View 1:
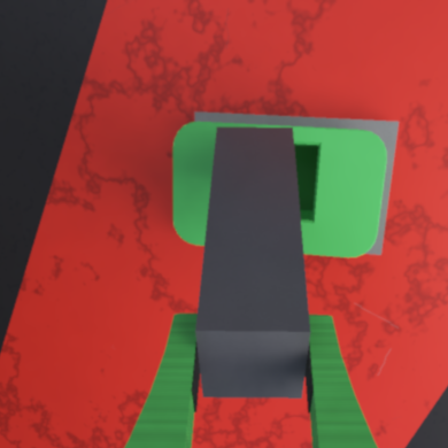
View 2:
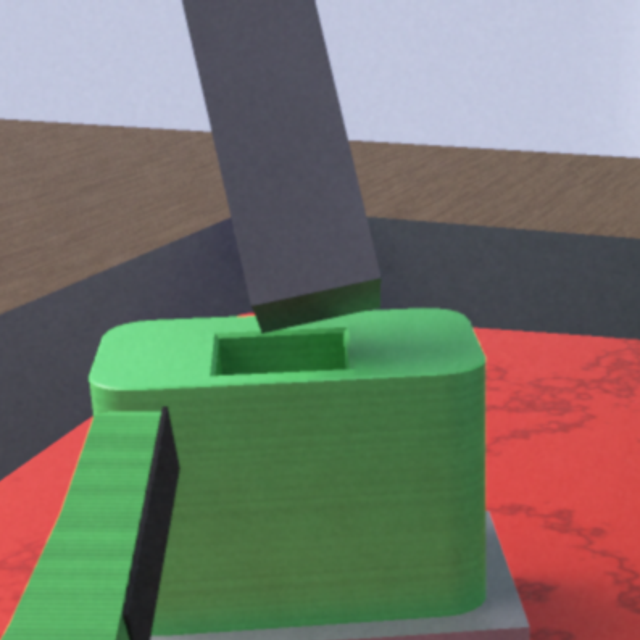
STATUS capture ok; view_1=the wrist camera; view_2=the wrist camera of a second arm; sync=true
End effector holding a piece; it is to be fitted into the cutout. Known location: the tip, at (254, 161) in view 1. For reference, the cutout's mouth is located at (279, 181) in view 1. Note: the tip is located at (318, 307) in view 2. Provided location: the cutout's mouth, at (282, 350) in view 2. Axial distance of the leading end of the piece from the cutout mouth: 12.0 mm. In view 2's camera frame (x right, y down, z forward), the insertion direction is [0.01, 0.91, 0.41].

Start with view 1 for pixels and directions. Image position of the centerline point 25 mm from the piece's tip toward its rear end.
(254, 199)
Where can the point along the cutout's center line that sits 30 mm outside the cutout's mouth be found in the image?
(269, 184)
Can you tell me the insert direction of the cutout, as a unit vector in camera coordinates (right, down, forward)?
[0.16, -0.32, 0.93]
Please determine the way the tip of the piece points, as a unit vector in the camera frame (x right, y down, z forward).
[0.00, -0.76, 0.66]
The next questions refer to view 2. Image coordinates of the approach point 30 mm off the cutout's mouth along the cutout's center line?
(273, 220)
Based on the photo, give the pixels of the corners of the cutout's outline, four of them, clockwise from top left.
(218, 334), (343, 328), (350, 368), (214, 374)
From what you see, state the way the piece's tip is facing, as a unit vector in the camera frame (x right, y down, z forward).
[0.23, 0.97, -0.08]
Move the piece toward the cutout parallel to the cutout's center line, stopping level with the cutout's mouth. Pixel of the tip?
(321, 358)
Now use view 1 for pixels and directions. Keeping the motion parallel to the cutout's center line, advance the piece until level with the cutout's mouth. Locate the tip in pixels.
(259, 161)
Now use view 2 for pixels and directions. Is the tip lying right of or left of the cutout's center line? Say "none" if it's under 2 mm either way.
right
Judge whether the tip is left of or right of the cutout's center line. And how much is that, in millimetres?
8.8 mm right
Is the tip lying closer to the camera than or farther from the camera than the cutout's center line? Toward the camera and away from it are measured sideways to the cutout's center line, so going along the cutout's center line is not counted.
closer
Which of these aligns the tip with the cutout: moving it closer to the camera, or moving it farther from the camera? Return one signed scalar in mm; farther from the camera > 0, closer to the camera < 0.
+7.1
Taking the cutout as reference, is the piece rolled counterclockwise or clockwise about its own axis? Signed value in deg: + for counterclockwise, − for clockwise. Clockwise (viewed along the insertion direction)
0
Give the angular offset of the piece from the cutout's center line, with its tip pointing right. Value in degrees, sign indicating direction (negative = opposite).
+10
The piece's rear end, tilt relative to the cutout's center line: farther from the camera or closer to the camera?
farther
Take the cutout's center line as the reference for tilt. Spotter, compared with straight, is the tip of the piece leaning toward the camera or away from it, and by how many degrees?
Toward the camera, 30°
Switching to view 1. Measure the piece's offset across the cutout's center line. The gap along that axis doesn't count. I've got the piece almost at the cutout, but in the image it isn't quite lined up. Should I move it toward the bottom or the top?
bottom
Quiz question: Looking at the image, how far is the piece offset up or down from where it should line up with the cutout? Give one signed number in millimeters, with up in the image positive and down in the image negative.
+7.7 mm
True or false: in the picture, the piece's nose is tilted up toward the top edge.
True
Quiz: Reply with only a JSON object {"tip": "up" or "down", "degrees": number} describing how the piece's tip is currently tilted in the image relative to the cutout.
{"tip": "up", "degrees": 30}
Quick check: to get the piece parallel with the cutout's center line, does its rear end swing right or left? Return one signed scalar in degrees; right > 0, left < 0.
-8
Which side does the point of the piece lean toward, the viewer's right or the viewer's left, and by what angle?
The viewer's left, 8°
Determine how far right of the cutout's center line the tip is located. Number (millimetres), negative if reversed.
-8.3
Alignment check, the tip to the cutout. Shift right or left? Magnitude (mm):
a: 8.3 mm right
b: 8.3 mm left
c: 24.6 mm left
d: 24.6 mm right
a
